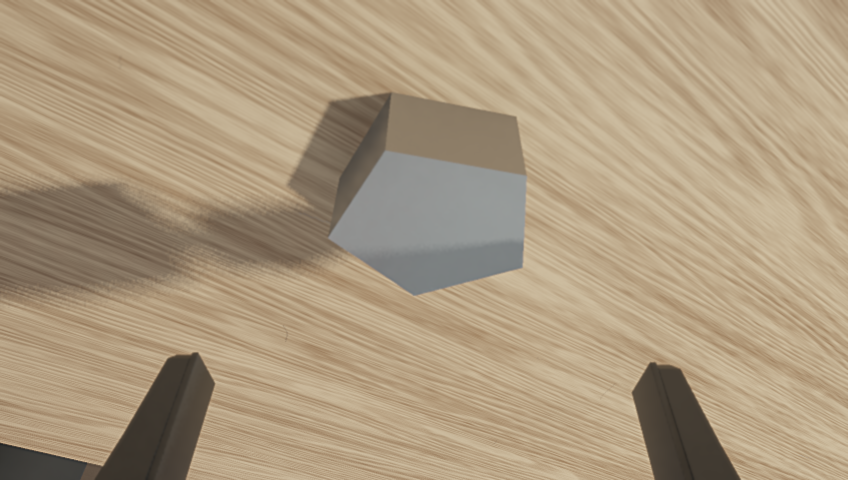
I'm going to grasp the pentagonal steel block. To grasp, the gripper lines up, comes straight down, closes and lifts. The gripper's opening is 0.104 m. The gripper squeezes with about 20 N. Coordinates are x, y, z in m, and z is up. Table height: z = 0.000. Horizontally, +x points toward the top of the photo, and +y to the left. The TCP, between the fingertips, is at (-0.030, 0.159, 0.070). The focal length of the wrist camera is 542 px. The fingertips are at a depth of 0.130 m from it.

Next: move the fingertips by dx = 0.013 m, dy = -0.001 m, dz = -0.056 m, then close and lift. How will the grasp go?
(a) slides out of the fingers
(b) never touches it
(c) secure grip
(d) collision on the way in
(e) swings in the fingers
c

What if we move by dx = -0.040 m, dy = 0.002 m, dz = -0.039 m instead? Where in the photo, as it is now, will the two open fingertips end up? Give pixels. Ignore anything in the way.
(269, 326) and (572, 332)

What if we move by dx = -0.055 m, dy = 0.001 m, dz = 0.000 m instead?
(256, 457) and (586, 464)

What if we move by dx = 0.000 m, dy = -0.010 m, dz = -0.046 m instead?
(286, 231) and (634, 238)

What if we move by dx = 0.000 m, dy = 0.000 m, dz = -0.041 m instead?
(248, 242) and (603, 249)

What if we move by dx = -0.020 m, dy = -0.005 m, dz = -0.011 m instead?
(258, 367) and (627, 375)

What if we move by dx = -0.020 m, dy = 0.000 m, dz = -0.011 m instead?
(240, 368) and (608, 376)

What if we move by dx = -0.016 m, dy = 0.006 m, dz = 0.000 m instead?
(201, 398) and (597, 406)
